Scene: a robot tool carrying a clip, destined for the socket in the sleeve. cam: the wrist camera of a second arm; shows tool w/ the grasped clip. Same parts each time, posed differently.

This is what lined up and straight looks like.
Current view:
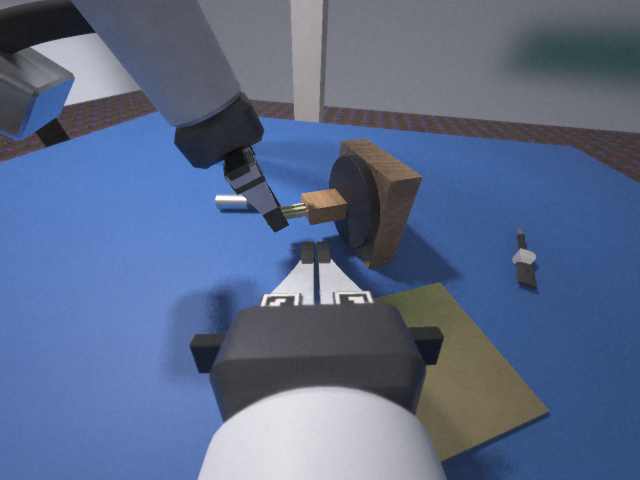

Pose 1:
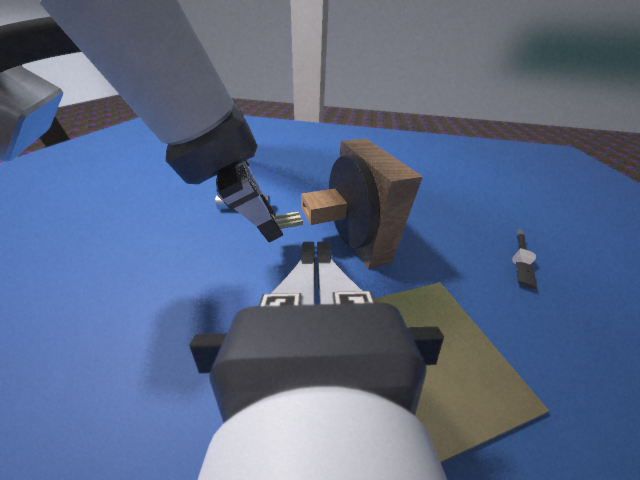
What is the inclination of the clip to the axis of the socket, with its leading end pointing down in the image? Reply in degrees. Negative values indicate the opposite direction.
0
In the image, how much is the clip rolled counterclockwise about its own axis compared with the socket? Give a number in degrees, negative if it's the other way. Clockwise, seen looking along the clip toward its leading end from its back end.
-2
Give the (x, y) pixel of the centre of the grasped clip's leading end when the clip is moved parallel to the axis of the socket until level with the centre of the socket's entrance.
[307, 216]
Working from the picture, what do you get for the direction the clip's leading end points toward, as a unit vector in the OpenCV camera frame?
[0.94, -0.20, 0.28]

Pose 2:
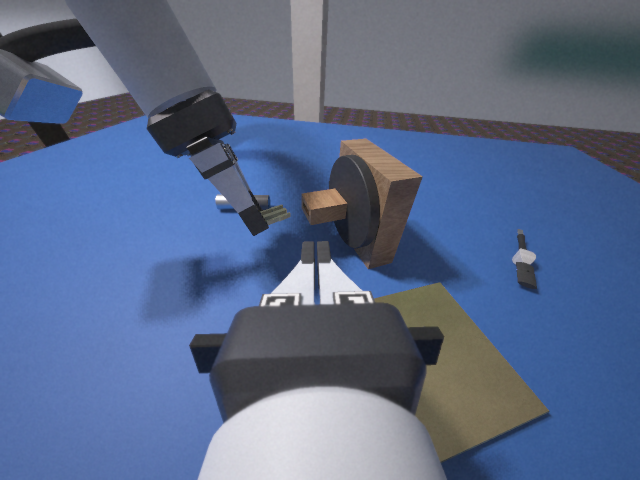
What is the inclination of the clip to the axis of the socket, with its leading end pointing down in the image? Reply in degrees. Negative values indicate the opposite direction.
-9
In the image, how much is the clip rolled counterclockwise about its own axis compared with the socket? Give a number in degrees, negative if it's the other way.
-6
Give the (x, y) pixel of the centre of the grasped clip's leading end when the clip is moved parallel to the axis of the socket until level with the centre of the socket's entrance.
[305, 207]
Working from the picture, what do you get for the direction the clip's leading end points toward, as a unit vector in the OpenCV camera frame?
[0.80, -0.37, 0.48]

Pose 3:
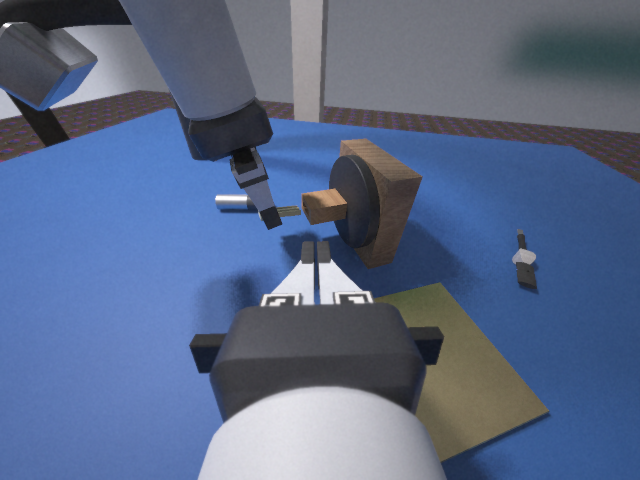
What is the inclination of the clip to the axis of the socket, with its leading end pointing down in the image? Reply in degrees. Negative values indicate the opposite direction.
+3
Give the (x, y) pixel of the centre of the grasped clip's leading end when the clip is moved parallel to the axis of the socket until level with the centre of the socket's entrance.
[302, 209]
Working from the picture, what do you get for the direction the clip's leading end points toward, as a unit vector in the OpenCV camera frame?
[0.94, -0.14, 0.30]

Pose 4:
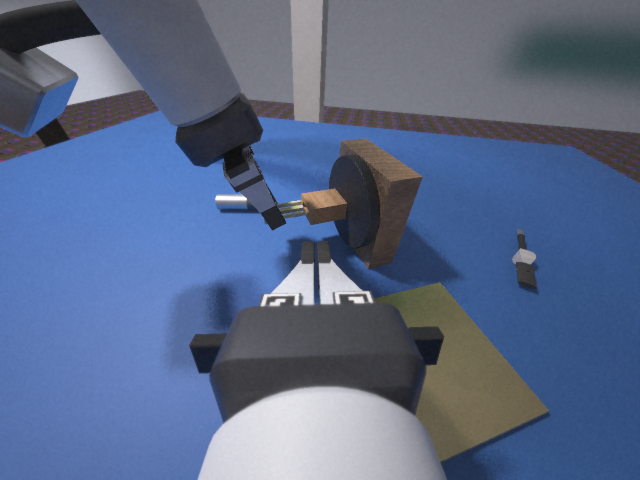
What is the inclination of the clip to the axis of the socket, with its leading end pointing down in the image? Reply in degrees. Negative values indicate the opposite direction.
0
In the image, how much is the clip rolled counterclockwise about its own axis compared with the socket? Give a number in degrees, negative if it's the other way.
-19
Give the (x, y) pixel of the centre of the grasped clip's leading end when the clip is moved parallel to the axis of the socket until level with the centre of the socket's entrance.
[304, 207]
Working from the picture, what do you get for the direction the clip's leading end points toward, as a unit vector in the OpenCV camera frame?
[0.93, -0.20, 0.30]

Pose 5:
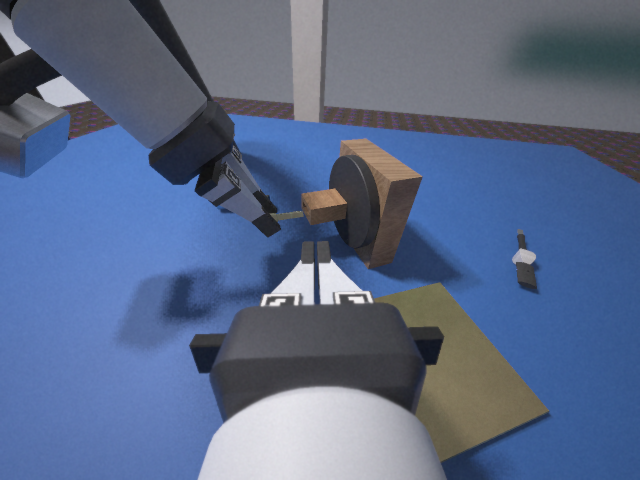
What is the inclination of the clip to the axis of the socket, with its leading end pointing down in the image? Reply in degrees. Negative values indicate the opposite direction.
+2
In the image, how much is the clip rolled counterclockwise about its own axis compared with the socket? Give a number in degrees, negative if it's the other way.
+31
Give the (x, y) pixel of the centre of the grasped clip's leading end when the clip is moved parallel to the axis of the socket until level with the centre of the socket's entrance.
[306, 212]
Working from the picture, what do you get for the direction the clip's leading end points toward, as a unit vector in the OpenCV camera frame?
[0.93, -0.18, 0.32]

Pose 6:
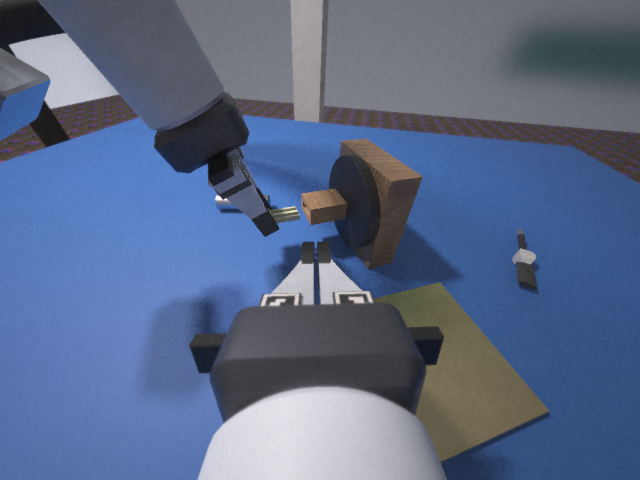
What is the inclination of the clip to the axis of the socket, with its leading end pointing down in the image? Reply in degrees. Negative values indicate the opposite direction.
+1
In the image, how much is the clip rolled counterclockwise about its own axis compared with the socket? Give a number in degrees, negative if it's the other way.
0
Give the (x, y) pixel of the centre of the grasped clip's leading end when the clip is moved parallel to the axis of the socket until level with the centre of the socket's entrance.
[307, 211]
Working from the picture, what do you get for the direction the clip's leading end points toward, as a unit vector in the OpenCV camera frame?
[0.94, -0.19, 0.29]
